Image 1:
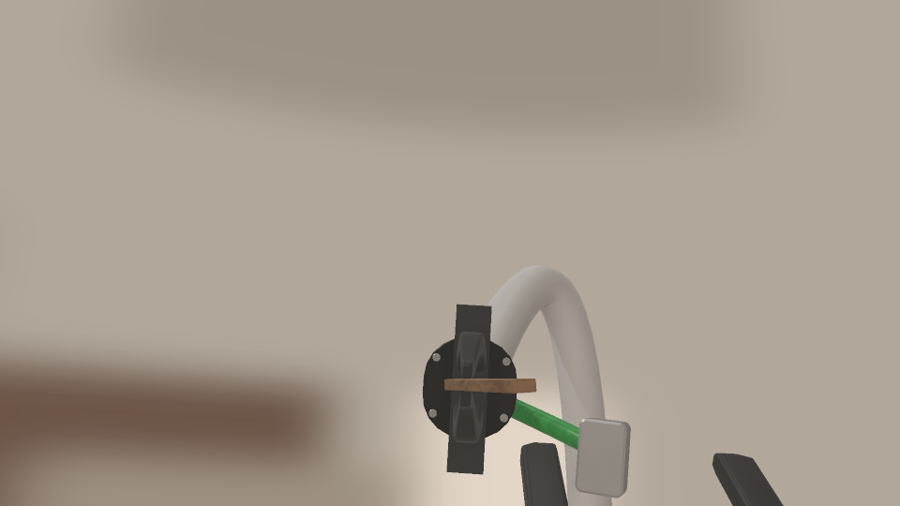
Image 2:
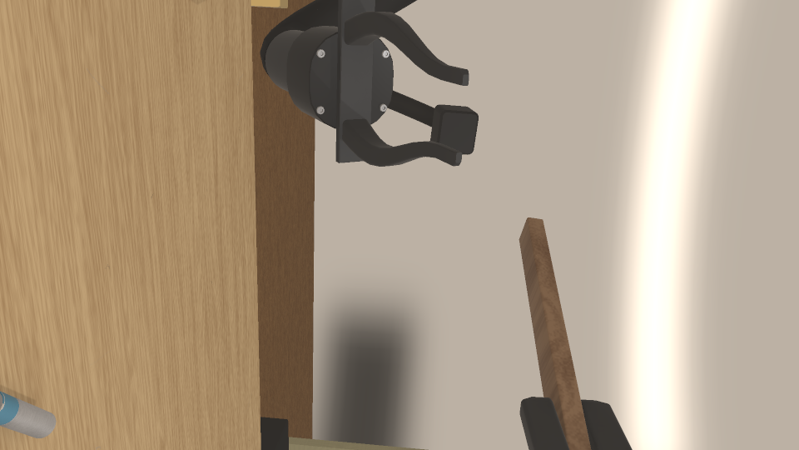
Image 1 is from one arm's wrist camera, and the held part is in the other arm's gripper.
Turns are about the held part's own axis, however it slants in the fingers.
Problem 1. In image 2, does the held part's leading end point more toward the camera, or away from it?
Away

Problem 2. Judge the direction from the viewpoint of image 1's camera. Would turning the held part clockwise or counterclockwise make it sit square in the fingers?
Clockwise

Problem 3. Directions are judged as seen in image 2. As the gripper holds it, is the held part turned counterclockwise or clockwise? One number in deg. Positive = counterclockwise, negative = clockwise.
-7

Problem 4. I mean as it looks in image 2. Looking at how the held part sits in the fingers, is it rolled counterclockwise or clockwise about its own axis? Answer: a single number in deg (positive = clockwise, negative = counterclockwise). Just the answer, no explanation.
7

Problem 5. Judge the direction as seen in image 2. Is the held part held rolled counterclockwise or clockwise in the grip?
Clockwise
